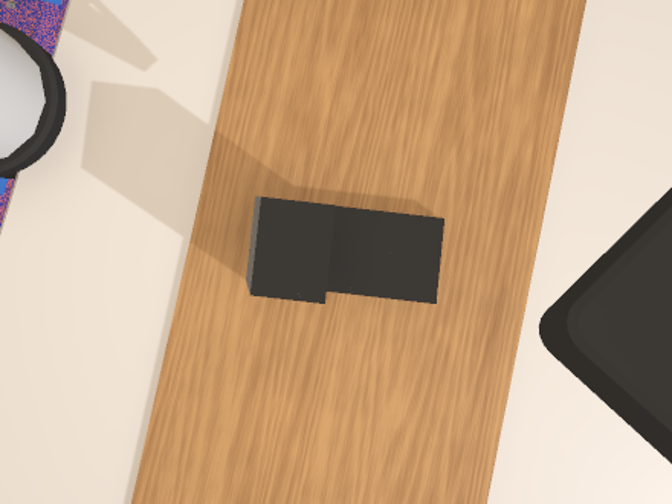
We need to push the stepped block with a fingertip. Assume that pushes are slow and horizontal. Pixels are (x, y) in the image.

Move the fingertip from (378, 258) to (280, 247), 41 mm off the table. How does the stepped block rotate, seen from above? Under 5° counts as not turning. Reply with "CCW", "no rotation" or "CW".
no rotation
